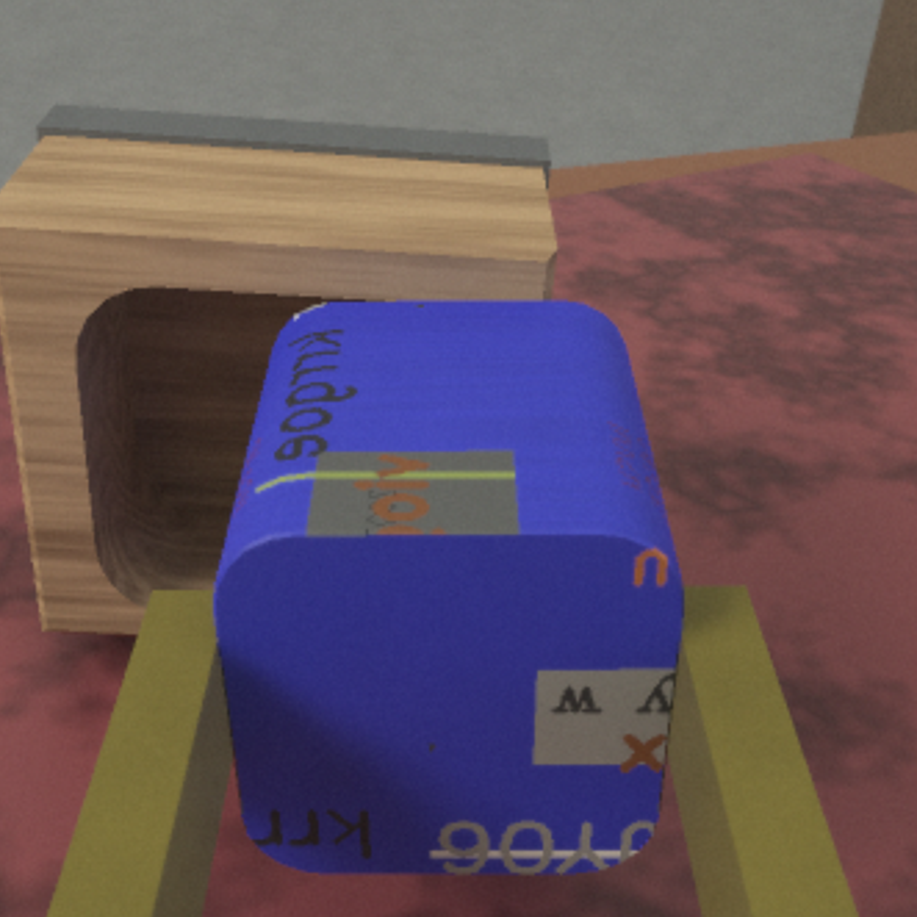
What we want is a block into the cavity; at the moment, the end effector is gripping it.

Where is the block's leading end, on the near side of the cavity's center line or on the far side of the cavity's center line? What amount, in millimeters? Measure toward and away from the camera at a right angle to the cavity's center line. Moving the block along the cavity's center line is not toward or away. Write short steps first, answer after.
Leading end at (450, 462), cavity at (272, 471)
Gap along the axis ≈ 0.5 mm
Pushed straight in, it lands at (450, 460)
Its miss has a component of 30.1 px to the near side
Scale that way ≈ 5.57 px/mm
Offset = 30.1 / 5.57 = 5.4 mm
Answer: near side, 5.4 mm
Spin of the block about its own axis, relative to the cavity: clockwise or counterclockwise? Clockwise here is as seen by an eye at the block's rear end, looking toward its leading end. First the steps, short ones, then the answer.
Across its leading end, its midline runs from (280, 463) to (620, 461)
Matched to the cavity, that would run from (279, 452) to (619, 472)
So it's rolled about 4° counterclockwise
Answer: counterclockwise
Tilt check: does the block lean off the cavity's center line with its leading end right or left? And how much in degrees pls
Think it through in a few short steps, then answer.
Leading end at (450, 462)
50 mm back along its center line: (449, 653)
If it were straight, that would be at (451, 650)
The difference has a component of 1.2 px left
At about 7.74 px/mm, that's 1.2 / 7.74 = 0.2 mm
Its rear end leans asin(0.2 / 50) = 0° that way
Answer: 0°
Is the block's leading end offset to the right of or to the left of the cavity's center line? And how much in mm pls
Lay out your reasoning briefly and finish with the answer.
Leading end at (450, 462), cavity at (272, 471)
Gap along the axis ≈ 0.5 mm
Pushed straight in, it lands at (450, 460)
Its miss has a component of 176.4 px right
Scale that way ≈ 6.32 px/mm
Offset = 176.4 / 6.32 = 27.9 mm
Answer: right, 27.9 mm
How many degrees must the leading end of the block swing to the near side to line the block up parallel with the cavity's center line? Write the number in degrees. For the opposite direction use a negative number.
-1
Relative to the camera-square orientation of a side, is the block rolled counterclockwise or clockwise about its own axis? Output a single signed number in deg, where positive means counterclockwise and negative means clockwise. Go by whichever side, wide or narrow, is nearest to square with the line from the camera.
0
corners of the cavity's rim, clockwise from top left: (66, 281), (469, 306), (444, 630), (102, 612)
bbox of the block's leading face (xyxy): [265, 298, 633, 602]
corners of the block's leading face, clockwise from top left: (265, 300), (633, 298), (609, 601), (293, 602)
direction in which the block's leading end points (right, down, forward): [0.00, -0.61, 0.79]
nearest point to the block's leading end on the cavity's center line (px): (271, 472)
